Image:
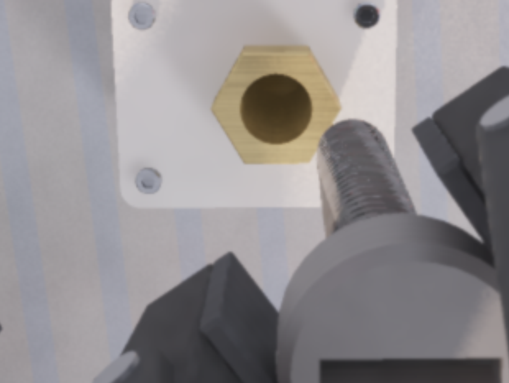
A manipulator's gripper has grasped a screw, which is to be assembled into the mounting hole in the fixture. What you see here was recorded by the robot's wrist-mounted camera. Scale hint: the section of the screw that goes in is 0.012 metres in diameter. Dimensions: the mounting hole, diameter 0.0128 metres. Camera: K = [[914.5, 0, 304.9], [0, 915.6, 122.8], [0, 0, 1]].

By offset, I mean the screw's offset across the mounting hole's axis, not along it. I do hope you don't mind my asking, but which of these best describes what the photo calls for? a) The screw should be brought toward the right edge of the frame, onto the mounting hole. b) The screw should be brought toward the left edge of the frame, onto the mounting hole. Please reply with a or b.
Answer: b
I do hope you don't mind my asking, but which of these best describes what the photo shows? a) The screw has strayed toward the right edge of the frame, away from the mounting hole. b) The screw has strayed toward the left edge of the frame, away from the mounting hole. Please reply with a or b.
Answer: a
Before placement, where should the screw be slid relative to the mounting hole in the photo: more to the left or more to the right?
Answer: It should be slid more to the left.
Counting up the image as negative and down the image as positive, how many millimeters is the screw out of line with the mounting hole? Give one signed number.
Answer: +5 mm
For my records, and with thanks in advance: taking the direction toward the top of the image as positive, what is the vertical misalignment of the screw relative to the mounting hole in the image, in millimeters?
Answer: -5 mm
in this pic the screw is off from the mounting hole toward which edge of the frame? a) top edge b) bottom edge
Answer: b
